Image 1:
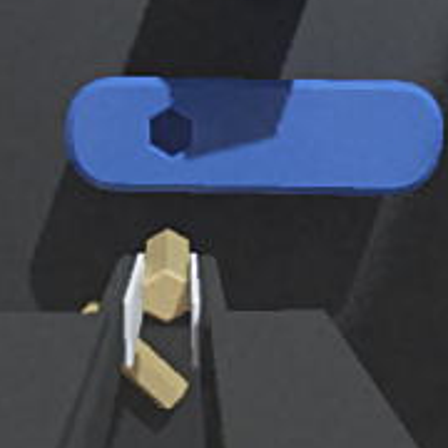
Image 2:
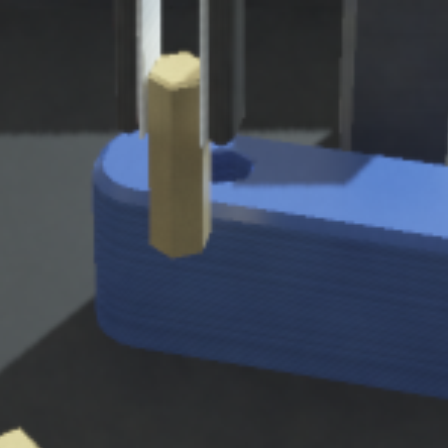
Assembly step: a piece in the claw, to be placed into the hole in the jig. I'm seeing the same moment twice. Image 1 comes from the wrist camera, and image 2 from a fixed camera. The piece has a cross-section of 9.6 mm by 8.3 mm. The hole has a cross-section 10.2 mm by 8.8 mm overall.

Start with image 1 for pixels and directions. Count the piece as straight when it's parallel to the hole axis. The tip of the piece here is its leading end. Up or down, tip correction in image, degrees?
Down 3°

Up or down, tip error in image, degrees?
Up 3°

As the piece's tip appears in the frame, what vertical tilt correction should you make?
Tip tilted down

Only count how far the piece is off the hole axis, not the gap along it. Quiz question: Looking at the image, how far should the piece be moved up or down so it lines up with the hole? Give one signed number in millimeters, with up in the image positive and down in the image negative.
+24 mm

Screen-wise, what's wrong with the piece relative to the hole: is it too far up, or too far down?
It's too far down on the screen.

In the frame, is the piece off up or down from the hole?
down
